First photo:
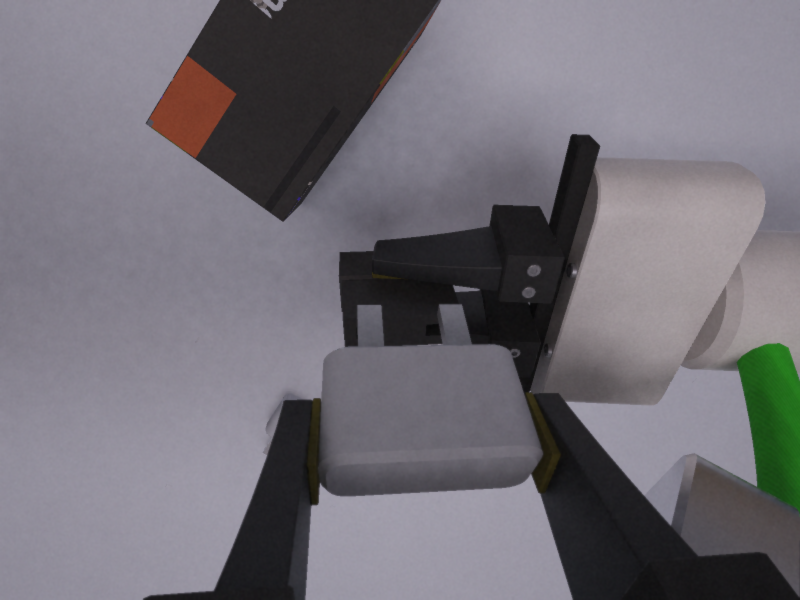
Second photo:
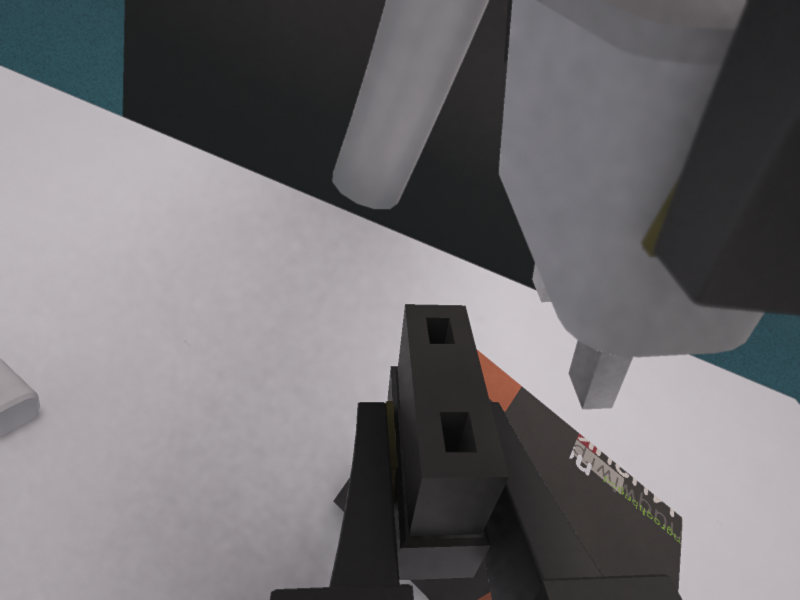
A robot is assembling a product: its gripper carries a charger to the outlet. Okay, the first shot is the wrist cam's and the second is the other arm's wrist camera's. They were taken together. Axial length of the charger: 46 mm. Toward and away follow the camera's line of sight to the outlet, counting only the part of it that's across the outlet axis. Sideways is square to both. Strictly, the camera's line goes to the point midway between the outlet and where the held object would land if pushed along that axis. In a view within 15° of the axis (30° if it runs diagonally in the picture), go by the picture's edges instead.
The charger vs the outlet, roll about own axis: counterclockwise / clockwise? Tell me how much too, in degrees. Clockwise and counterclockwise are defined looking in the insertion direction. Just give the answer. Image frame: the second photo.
Clockwise, 3 degrees
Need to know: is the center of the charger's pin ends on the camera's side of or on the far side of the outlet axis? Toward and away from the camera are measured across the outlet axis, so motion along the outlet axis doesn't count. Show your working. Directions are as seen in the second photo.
The second photo: tip at (565, 336), outlet at (447, 375)
The first photo: tip at (409, 308), outlet at (402, 331)
Let g be the gap along the axis, d the offset away from the second photo's camera, and s the offset to the right in the second photo
s ≈ 15.8 mm
In the second photo it looks 10.6 mm out along the axis: 0.65 g + 0.75 d - 0.12 s = 10.6
In the first photo it looks -5.9 mm out along the axis: 0.66 g - 0.42 d - 0.62 s = -5.9
Solving: g = 10.6 mm, d = 7.4 mm
Final answer: Far side
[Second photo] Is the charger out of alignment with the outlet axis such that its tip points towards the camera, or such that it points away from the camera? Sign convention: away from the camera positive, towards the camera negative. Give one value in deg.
+4
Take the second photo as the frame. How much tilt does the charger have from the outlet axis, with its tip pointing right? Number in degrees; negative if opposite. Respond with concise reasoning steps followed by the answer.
Tip at (565, 336)
30 mm back along its center line: (611, 154)
If it were straight, that would be at (649, 154)
The difference has a component of 37.5 px left
At about 9.28 px/mm, that's 37.5 / 9.28 = 4.0 mm
Its back end leans asin(4.0 / 30) = 8° that way, so its tip points right
Final answer: +8
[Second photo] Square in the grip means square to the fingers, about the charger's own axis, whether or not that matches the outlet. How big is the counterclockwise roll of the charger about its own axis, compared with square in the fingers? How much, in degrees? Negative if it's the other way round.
0
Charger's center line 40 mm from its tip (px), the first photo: (427, 447)
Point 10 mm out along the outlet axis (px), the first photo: (405, 353)
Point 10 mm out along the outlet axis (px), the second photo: (457, 334)
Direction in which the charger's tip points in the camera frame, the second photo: [0.07, 0.75, 0.66]
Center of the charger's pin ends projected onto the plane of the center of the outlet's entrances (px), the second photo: (546, 378)
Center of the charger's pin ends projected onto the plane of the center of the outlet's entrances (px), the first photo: (405, 286)
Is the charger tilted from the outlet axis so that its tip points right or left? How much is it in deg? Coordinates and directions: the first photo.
Right, 1 degree
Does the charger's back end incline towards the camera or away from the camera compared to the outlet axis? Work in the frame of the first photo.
Away
